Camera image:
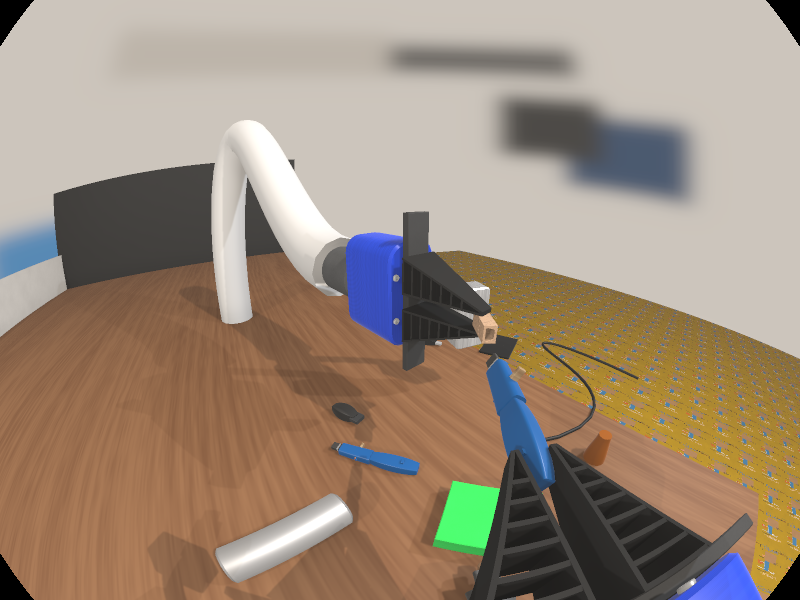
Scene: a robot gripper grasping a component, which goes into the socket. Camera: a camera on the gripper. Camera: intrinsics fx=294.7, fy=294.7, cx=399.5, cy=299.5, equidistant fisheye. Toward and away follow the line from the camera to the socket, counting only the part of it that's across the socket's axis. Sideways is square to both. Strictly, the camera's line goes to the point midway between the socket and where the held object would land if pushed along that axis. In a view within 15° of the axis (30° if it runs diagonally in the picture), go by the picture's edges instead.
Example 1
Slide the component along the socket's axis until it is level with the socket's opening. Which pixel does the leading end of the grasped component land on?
(482, 338)
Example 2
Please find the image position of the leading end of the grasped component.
(492, 359)
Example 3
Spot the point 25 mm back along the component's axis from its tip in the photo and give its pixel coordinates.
(504, 389)
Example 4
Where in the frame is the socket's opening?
(489, 334)
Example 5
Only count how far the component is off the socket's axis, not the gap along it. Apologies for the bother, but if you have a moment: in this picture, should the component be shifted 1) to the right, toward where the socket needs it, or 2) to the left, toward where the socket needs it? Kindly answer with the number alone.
1
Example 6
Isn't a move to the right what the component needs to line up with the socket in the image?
Yes
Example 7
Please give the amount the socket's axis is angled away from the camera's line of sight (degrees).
33
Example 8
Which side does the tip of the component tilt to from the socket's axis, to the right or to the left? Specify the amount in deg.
3° right
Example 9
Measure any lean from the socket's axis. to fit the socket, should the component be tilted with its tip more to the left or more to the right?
left
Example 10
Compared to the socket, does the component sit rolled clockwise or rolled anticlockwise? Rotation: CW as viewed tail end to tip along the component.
clockwise
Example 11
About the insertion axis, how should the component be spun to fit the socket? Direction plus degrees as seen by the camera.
CCW 31°
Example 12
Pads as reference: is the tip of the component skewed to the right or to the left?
right
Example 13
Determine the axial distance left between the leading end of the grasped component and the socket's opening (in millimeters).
22.0
